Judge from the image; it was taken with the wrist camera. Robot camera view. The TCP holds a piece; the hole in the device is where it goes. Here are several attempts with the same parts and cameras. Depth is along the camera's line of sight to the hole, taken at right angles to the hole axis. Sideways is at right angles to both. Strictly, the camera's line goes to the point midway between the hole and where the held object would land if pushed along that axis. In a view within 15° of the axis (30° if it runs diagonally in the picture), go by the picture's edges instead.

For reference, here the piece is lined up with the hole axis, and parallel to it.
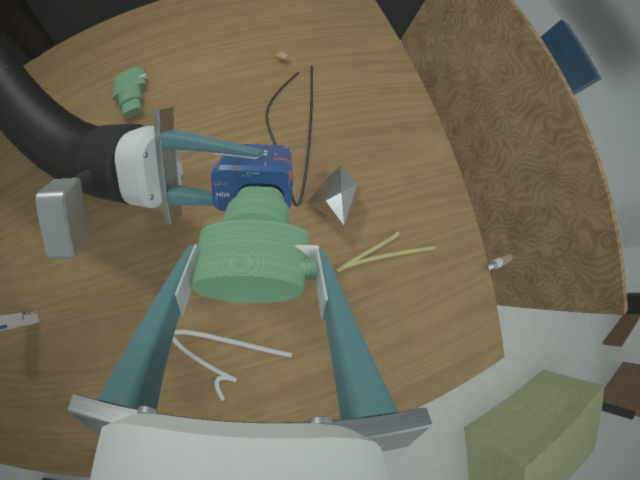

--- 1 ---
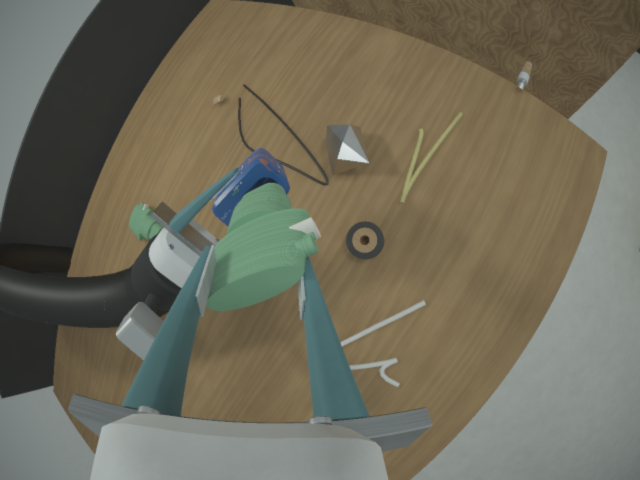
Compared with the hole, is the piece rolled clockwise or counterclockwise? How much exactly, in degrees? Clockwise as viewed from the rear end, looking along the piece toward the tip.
clockwise, 17°

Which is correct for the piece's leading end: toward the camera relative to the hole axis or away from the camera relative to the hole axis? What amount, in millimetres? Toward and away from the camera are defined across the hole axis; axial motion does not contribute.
toward, 2.3 mm
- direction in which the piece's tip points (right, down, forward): [-0.11, -0.55, 0.83]

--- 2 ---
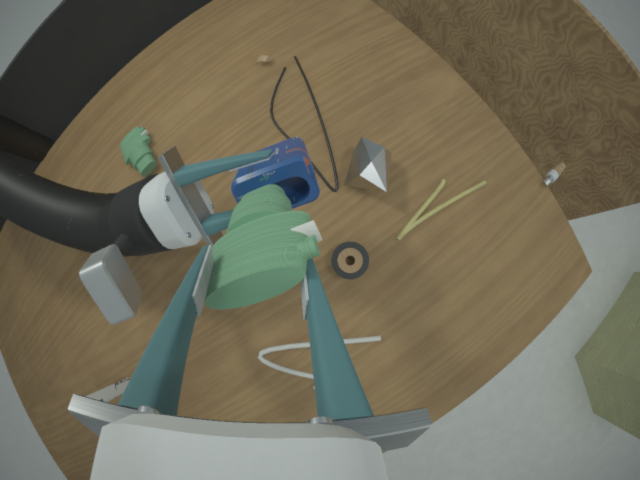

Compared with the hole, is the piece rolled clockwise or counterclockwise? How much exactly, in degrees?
counterclockwise, 2°

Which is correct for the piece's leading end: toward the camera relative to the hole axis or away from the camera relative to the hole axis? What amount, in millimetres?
away, 5.5 mm
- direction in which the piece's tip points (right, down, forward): [-0.12, -0.54, 0.83]

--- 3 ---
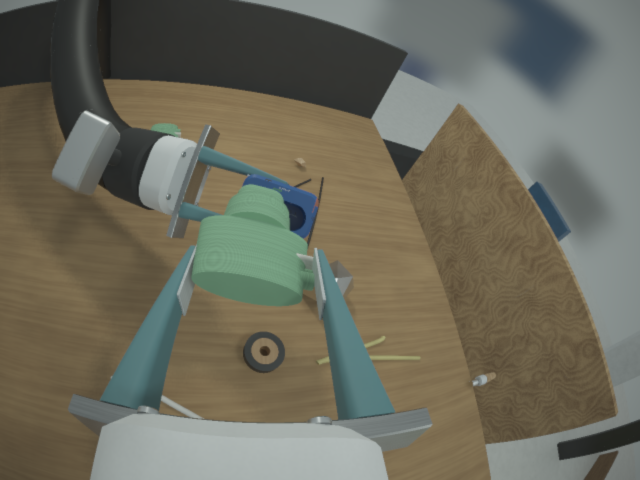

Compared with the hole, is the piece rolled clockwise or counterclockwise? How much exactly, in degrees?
counterclockwise, 3°

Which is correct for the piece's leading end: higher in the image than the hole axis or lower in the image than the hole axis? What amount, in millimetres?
higher, 9.5 mm
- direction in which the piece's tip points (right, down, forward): [-0.11, -0.55, 0.83]

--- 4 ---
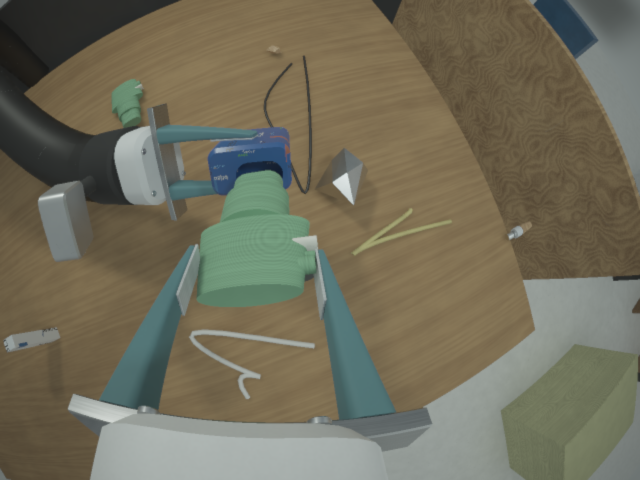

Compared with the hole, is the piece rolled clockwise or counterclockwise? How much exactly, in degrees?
counterclockwise, 4°

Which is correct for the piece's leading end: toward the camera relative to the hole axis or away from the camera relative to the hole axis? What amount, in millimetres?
away, 2.7 mm
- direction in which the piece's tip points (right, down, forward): [-0.10, -0.69, 0.72]

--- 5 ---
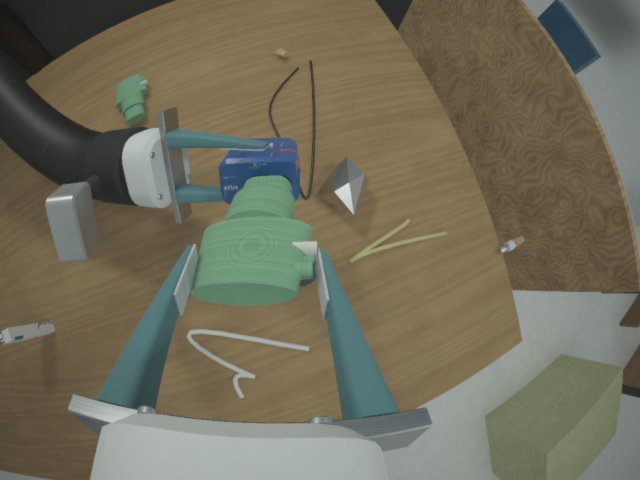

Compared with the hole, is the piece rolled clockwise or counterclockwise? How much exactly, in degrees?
counterclockwise, 5°

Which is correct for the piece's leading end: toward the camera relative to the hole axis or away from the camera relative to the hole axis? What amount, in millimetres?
toward, 3.2 mm
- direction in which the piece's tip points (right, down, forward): [-0.01, -0.65, 0.76]

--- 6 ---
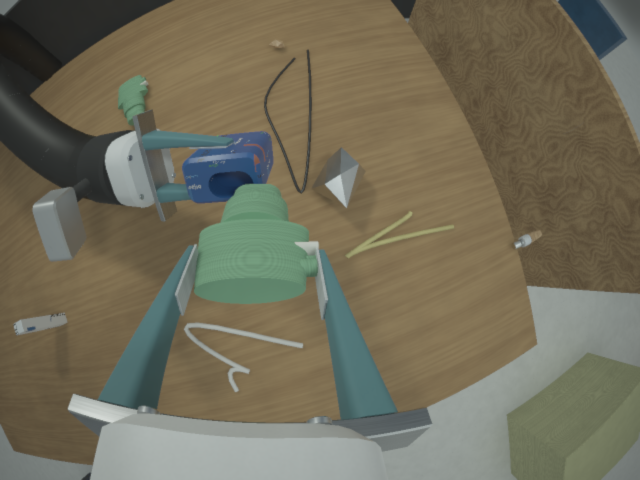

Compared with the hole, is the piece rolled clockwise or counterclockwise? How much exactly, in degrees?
clockwise, 5°
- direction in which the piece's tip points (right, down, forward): [-0.13, -0.57, 0.81]
